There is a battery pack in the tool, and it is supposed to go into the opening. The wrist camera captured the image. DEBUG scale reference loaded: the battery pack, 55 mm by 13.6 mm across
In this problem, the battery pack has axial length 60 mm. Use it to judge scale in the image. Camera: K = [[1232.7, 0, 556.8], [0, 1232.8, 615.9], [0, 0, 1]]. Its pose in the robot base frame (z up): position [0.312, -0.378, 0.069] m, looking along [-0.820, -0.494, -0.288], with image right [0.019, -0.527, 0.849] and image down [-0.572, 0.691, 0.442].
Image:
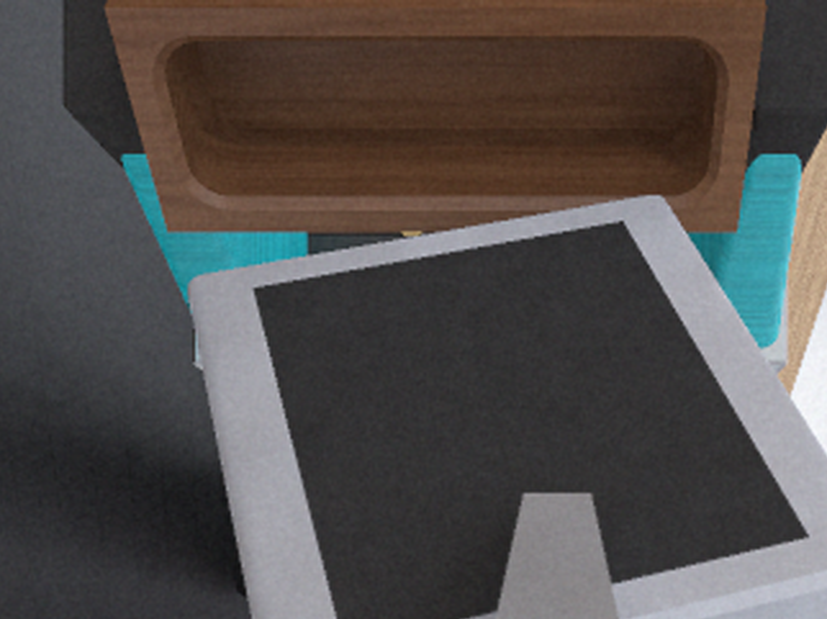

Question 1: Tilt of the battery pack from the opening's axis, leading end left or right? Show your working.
Leading end at (437, 279)
30 mm back along its center line: (507, 452)
If it were straight, that would be at (418, 460)
The difference has a component of 87.6 px right
At about 9.97 px/mm, that's 87.6 / 9.97 = 8.8 mm
Its tail end leans asin(8.8 / 30) = 17° that way, so its leading end points left
Answer: Left

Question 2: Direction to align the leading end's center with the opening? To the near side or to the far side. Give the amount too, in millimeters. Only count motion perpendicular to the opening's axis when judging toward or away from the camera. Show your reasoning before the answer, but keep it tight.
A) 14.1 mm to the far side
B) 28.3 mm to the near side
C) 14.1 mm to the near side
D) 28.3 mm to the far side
Leading end at (437, 279), opening at (444, 128)
Gap along the axis ≈ 8.0 mm
Pushed straight in, it lands at (441, 238)
Its miss has a component of 109.8 px to the far side
Scale that way ≈ 7.76 px/mm
Offset = 109.8 / 7.76 = 14.1 mm
Answer: C

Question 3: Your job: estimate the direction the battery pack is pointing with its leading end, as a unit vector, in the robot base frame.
[-0.07, -0.65, -0.75]
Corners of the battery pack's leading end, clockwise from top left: (194, 278), (655, 196), (649, 279), (217, 362)
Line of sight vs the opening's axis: 30°
